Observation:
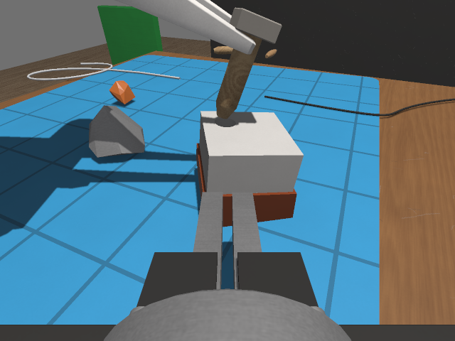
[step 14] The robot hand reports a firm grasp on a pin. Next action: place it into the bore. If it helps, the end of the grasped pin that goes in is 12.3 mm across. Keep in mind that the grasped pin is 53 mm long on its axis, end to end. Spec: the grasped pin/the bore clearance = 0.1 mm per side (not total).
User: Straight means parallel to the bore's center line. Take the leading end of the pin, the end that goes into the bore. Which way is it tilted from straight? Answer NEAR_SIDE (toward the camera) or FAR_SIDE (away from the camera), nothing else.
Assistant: NEAR_SIDE
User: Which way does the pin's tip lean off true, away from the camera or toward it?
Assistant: Toward
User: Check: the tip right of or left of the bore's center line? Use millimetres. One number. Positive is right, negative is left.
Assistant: -2.1
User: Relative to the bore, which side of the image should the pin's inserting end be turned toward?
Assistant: Right
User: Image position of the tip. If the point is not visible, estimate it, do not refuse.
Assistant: (222, 116)
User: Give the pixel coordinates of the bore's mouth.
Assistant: (225, 122)
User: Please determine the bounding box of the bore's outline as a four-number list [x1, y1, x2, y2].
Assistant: [214, 117, 235, 127]
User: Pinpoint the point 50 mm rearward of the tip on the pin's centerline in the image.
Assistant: (254, 22)
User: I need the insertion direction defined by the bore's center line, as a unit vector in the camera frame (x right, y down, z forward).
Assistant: [-0.09, 0.81, 0.58]
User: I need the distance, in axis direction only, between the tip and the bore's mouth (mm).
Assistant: 3.8 mm
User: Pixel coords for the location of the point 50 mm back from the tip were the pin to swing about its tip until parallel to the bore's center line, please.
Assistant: (230, 17)
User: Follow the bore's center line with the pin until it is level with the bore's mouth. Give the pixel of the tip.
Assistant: (221, 122)
